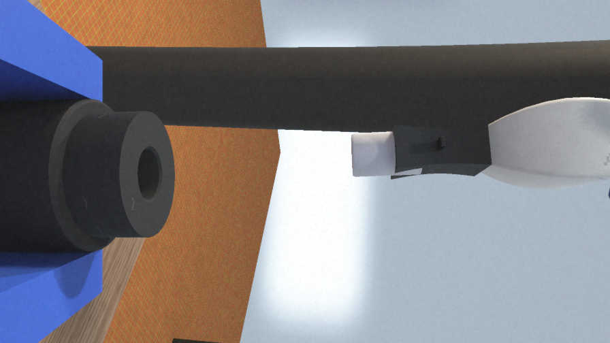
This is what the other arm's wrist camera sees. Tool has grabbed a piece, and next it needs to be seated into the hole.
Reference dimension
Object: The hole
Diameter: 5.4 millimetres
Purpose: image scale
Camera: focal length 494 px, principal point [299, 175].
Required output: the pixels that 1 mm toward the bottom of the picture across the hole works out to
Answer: 9.4
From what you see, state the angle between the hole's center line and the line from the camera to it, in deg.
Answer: 65
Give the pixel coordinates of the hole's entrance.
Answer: [150, 174]
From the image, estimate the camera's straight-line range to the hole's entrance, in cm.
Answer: 5.5 cm
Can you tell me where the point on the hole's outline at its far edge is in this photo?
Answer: [161, 173]
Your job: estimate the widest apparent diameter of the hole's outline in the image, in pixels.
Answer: 51
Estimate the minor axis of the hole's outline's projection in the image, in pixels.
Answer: 22
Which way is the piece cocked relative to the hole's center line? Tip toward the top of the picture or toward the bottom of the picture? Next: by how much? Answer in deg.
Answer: 2 degrees down
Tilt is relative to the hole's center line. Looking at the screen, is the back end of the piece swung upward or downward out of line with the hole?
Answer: upward
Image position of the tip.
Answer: [352, 155]
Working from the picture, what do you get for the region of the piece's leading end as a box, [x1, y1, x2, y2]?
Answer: [351, 133, 353, 176]
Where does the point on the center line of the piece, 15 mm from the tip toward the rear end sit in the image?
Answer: [483, 149]
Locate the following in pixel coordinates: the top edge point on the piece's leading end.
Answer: [351, 133]
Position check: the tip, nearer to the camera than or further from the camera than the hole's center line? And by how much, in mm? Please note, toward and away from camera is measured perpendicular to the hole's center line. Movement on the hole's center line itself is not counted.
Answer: 8.5 mm further
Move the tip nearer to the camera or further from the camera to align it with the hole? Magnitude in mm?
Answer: 8.5 mm nearer
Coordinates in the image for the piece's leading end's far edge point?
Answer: [351, 155]
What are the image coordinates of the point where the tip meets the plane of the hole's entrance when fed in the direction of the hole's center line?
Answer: [180, 158]
